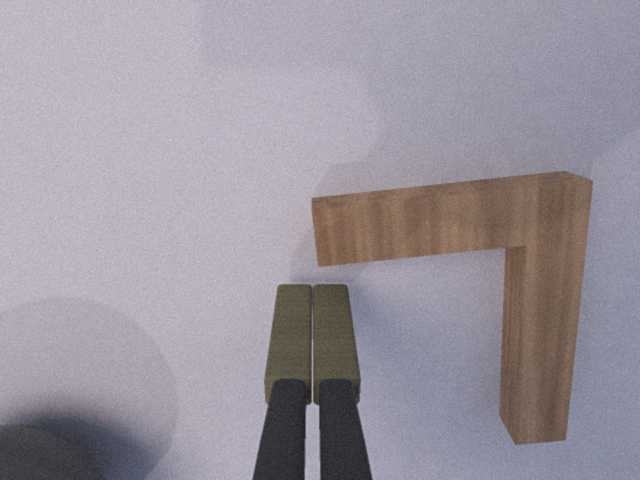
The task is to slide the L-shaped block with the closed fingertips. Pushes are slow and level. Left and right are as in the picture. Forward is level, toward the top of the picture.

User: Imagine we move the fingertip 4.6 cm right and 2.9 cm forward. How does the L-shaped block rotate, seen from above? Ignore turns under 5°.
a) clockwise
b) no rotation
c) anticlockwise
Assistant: a

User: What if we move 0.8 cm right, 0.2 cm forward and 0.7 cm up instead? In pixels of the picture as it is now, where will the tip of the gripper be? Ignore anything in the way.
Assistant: (341, 299)

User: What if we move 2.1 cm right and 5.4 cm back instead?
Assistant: (376, 443)

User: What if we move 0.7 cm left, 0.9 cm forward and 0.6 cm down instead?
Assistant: (287, 258)

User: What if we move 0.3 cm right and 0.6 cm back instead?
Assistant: (321, 313)

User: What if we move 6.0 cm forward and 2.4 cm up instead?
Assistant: (310, 69)

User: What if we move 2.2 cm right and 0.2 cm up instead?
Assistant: (390, 297)
